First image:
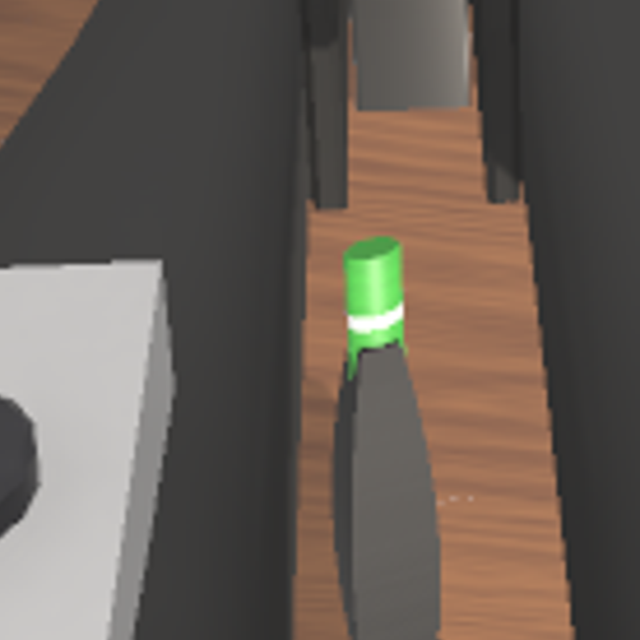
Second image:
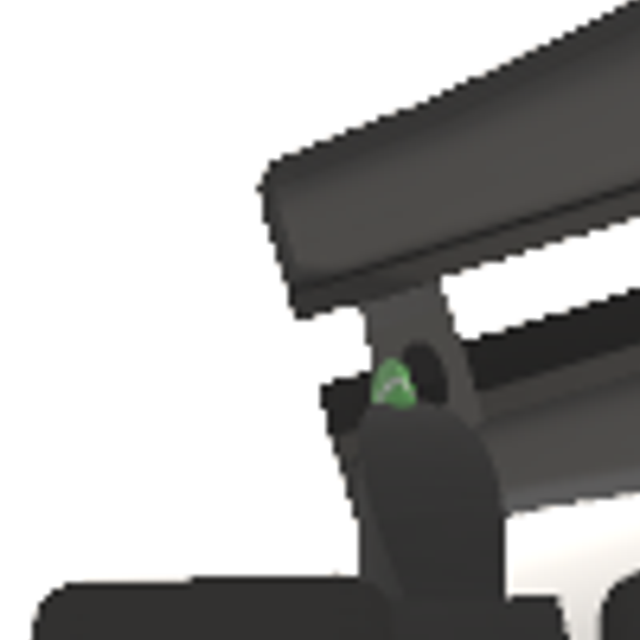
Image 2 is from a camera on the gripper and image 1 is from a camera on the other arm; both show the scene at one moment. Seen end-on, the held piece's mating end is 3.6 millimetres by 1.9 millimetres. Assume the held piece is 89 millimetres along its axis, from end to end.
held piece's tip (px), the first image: (371, 248)
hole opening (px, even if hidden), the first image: (412, 83)
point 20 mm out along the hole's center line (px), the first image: (422, 345)
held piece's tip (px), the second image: (391, 395)
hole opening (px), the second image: (424, 378)
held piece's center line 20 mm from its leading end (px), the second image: (418, 504)
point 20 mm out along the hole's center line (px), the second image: (453, 473)
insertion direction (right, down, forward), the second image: [-0.01, -0.32, 0.95]
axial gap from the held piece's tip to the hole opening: 13.7 mm
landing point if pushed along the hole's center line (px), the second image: (377, 336)
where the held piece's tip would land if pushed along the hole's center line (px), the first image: (363, 66)
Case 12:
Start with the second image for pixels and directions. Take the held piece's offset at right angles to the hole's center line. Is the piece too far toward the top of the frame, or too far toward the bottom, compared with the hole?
Too far toward the top
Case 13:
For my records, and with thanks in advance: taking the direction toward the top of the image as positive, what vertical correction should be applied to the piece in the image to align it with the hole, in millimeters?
-2.3 mm
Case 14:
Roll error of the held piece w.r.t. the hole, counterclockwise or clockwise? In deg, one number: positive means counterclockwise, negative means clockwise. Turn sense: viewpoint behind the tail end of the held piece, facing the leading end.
-15.7
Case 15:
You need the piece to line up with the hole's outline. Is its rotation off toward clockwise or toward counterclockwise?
It's off toward clockwise.
